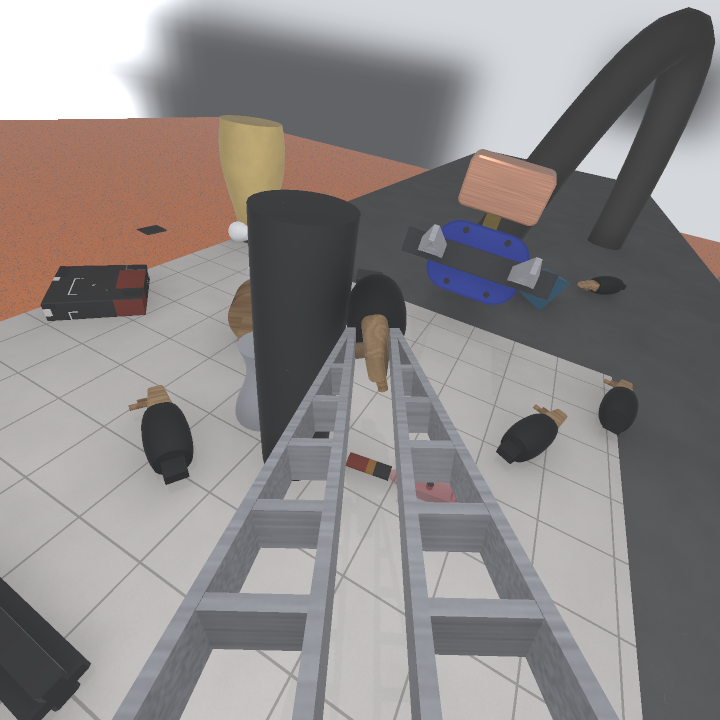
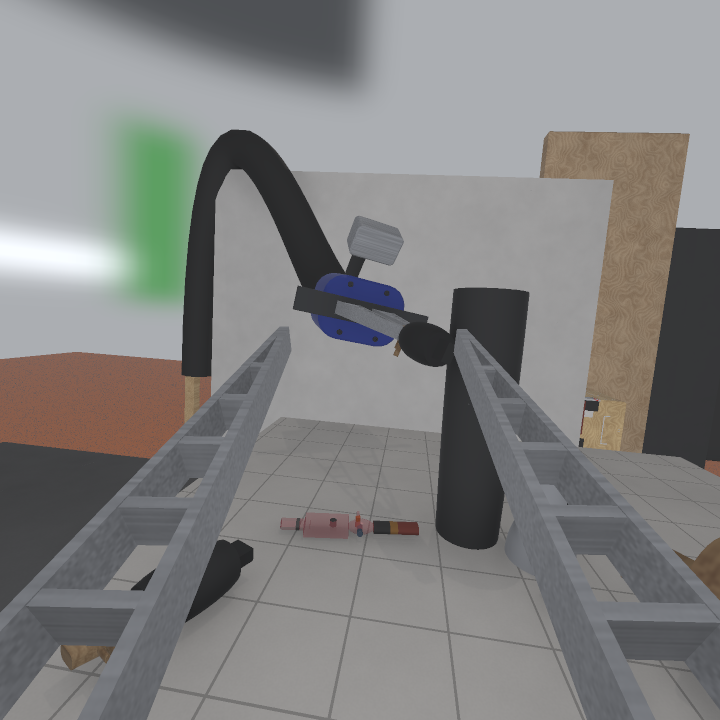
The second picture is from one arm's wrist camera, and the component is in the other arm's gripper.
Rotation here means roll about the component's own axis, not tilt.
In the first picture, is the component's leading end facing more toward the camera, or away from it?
Away
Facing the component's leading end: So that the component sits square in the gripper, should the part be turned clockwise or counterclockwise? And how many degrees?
10° counterclockwise
